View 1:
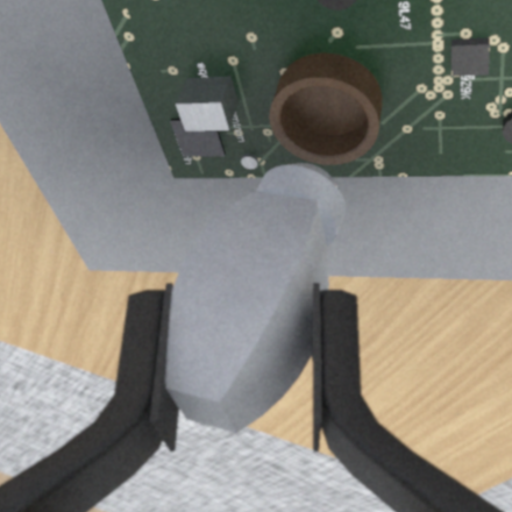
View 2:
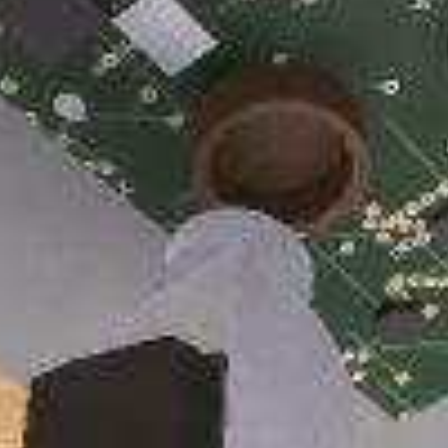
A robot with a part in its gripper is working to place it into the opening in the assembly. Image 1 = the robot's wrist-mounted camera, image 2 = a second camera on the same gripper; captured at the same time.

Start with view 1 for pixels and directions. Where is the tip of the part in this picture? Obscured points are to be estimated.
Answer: (310, 182)
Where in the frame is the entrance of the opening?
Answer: (323, 123)
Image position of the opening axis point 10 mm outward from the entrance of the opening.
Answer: (316, 157)
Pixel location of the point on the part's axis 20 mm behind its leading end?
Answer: (273, 261)
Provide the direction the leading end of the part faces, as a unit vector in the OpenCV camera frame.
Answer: [0.34, -0.75, 0.57]
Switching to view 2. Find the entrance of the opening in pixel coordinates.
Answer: (281, 173)
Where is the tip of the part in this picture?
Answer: (242, 249)
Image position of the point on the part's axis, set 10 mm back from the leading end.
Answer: (232, 301)
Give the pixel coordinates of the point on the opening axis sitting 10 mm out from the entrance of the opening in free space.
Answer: (286, 228)
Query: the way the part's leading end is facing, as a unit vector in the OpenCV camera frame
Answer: [0.06, -0.62, 0.78]
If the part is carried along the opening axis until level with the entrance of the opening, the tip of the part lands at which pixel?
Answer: (238, 187)
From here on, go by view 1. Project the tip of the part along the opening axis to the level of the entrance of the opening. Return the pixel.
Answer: (319, 144)
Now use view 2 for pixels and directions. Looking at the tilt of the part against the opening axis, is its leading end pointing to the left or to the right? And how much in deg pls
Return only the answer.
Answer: 7.7° right
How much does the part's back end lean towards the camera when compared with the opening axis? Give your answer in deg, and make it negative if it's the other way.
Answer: 8.1
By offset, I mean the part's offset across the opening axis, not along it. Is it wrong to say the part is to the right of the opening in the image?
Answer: Yes
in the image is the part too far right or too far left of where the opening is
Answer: too far left
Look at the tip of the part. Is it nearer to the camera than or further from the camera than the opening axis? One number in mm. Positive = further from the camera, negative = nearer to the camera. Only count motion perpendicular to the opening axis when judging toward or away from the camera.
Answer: 2
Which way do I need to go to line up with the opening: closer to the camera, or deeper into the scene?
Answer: Closer to the camera.
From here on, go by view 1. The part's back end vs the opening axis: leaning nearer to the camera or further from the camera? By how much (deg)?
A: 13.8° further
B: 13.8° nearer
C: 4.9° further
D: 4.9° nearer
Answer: C
